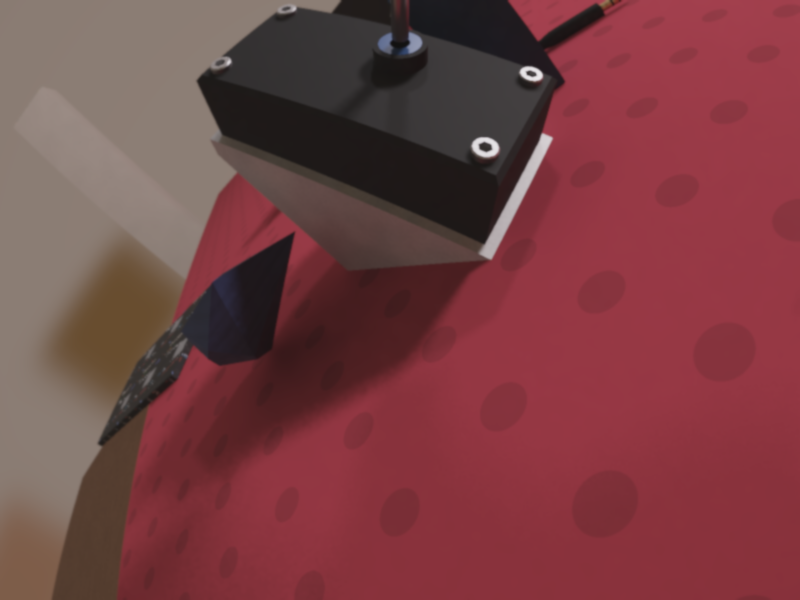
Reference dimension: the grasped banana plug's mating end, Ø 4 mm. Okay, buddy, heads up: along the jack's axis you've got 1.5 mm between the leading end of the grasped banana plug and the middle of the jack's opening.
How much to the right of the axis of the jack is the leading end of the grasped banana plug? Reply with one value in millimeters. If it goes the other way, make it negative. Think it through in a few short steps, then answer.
Tip at [400, 39], jack at [400, 42]
Gap along the axis ≈ 1.5 mm
Pushed straight in, it lands at [400, 44]
Its miss has a component of 0.6 px to the right
Scale that way ≈ 4.37 px/mm
Offset = 0.6 / 4.37 = 0.1 mm
Answer: 0.1
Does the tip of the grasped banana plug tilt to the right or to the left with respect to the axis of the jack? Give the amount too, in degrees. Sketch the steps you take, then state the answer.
Tip at [400, 39]
10 mm back along its center line: [399, 3]
If it were straight, that would be at [398, 2]
The difference has a component of 0.9 px to the right
At about 4.73 px/mm, that's 0.9 / 4.73 = 0.2 mm
Its back end leans asin(0.2 / 10) = 1° that way, so its tip points to the left
Answer: left, 1 deg
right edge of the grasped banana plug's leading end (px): [406, 38]
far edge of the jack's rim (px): [399, 37]
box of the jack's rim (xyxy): [389, 37, 410, 48]
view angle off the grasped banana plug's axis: 54 deg
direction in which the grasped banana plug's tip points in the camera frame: [0.00, 0.36, 0.93]
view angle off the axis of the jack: 56 deg
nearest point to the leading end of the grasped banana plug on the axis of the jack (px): [399, 37]
